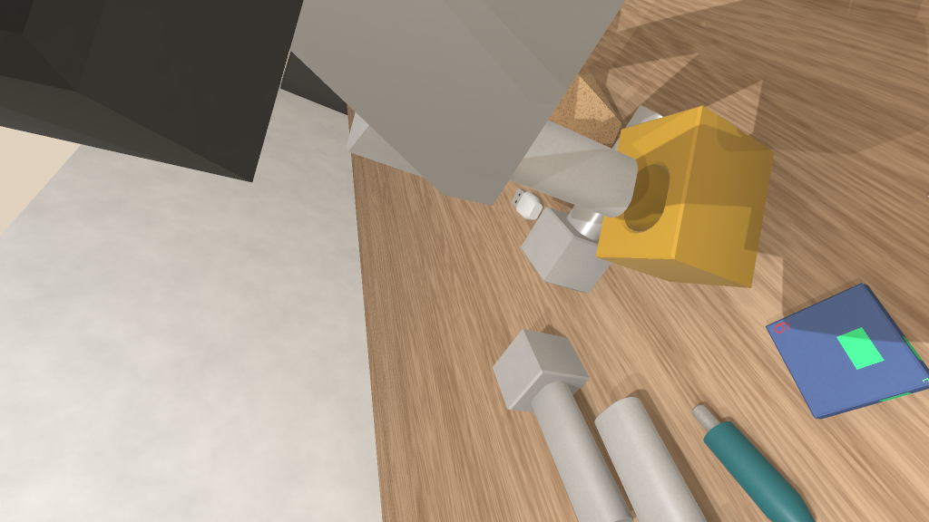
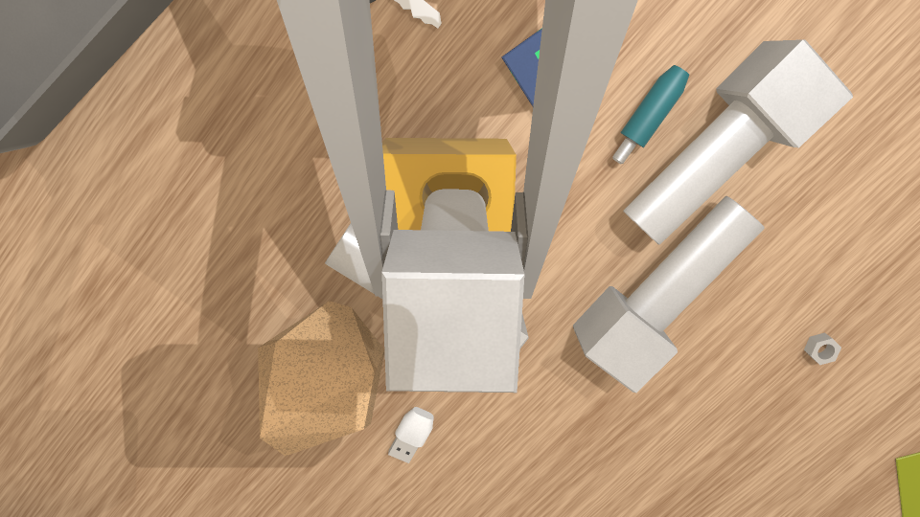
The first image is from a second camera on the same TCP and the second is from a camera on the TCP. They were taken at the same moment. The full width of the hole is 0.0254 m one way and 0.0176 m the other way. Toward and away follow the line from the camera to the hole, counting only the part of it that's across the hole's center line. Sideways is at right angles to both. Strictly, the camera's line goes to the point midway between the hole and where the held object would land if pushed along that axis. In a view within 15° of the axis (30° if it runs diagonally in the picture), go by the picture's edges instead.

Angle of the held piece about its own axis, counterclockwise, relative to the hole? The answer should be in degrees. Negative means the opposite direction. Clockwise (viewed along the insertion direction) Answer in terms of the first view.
-0.5

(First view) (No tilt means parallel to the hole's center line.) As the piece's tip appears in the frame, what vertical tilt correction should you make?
Tip tilted down

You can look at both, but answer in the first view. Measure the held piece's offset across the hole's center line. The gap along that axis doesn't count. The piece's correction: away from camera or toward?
Toward the camera.

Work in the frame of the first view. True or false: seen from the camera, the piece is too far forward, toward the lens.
False

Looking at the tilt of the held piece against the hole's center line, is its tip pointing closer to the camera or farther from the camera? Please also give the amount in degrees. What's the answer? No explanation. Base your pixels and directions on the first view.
Closer, 4.5 degrees

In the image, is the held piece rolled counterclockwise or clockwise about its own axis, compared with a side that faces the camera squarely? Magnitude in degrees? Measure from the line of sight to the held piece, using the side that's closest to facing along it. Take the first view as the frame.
Counterclockwise, 22.4 degrees
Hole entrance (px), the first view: [643, 196]
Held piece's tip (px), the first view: [620, 187]
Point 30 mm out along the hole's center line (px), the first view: [583, 169]
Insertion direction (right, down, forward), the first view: [0.85, 0.24, 0.47]
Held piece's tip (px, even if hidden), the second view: [455, 208]
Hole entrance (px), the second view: [455, 197]
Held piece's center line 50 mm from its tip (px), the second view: [453, 263]
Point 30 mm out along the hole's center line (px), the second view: [455, 218]
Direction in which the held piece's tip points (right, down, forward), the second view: [0.00, -0.40, 0.92]
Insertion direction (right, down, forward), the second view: [-0.01, -0.32, 0.95]
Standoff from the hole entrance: 10.9 mm
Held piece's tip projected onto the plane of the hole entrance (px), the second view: [455, 201]
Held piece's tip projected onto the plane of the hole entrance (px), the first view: [641, 197]
